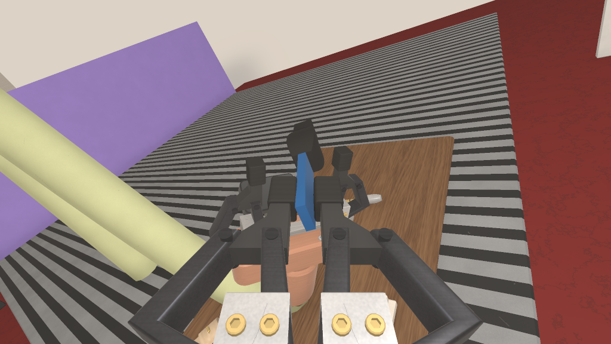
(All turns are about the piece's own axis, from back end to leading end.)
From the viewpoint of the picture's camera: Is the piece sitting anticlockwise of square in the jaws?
yes
